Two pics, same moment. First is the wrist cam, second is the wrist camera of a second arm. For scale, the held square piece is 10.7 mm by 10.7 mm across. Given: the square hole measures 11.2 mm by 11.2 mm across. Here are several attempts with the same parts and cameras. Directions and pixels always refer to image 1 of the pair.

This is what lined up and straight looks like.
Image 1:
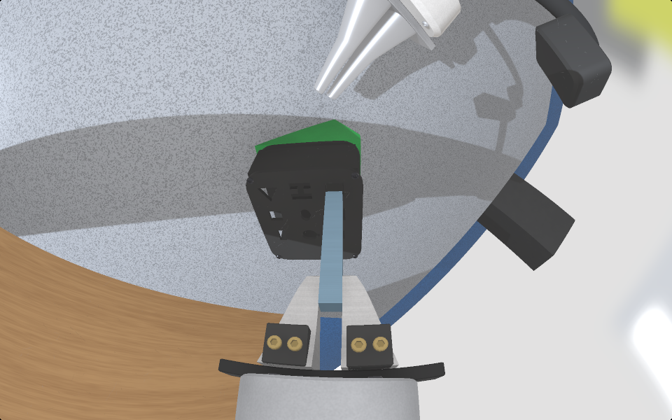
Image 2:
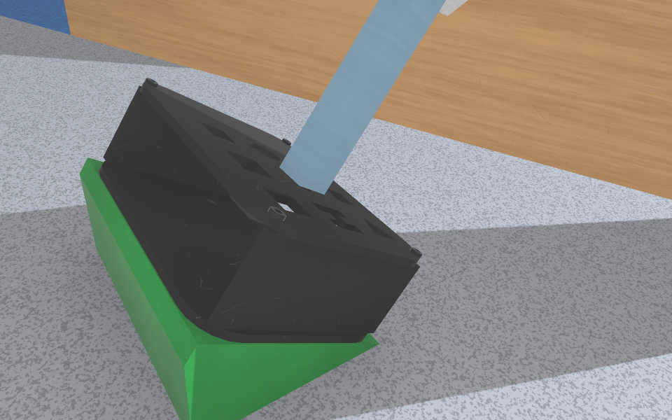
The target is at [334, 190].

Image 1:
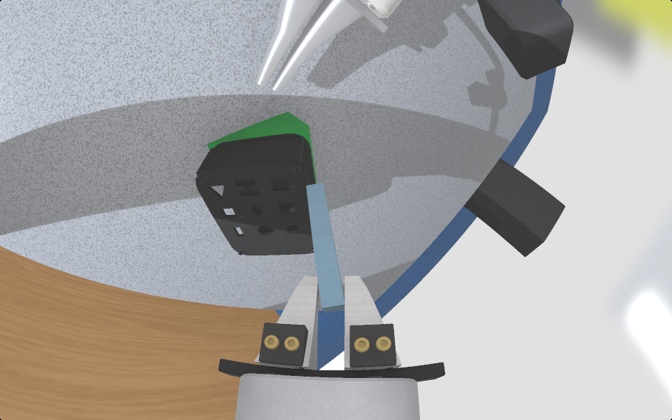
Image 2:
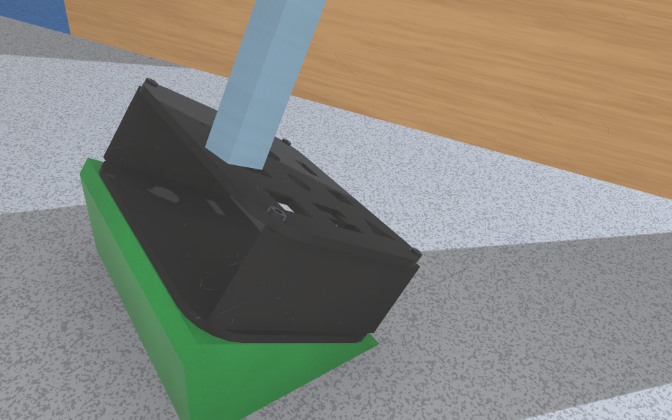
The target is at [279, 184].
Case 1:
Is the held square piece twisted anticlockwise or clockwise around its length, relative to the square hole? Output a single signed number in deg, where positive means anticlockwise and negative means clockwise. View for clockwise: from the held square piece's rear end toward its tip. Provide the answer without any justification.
+3.2
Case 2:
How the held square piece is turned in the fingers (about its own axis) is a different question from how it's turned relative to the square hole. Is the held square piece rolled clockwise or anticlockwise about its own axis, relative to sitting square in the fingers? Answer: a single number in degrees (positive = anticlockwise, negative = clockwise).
+2.4
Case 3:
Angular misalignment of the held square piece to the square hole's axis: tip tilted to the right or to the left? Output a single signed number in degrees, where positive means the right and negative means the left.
-8.3
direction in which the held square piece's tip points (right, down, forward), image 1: [-0.16, -0.79, 0.60]

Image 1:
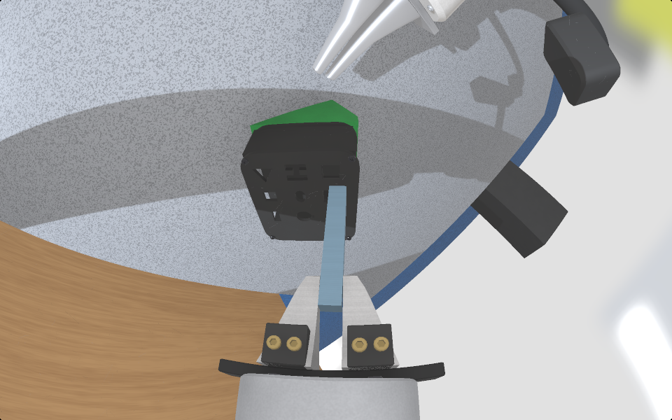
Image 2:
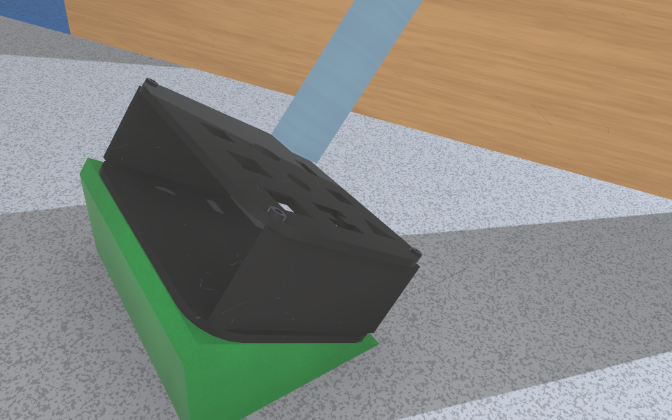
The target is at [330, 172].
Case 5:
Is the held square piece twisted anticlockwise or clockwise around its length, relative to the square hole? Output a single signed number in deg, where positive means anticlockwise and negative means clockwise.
+1.6
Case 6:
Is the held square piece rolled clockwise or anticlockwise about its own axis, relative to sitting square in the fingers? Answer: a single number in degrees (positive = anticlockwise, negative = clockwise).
-0.6
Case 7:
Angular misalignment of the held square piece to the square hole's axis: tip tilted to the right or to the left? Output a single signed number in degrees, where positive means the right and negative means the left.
+2.1
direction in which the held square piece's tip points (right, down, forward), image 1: [0.05, -0.76, 0.64]

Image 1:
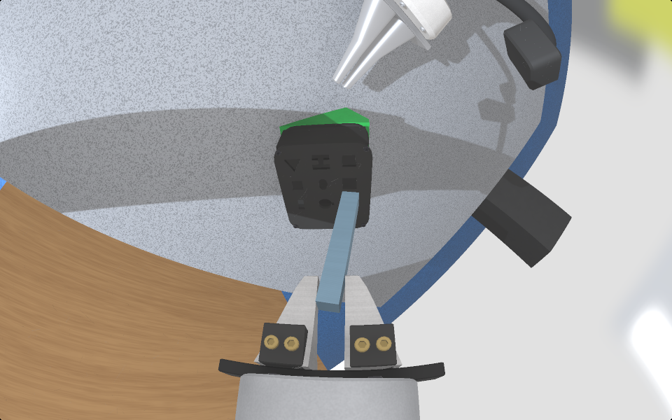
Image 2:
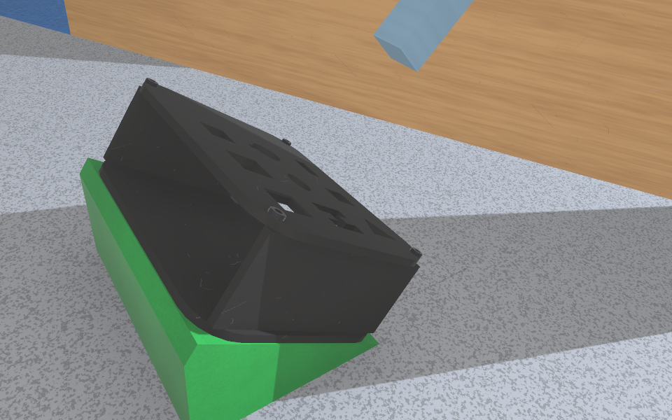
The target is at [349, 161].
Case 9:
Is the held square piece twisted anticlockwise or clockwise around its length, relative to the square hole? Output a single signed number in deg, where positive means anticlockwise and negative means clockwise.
+0.4
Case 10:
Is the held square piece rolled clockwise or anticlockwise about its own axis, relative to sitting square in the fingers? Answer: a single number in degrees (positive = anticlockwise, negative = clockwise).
0.0
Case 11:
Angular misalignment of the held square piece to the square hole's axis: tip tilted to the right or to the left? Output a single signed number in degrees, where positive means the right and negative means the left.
+9.2
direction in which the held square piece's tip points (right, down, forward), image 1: [0.18, -0.70, 0.69]
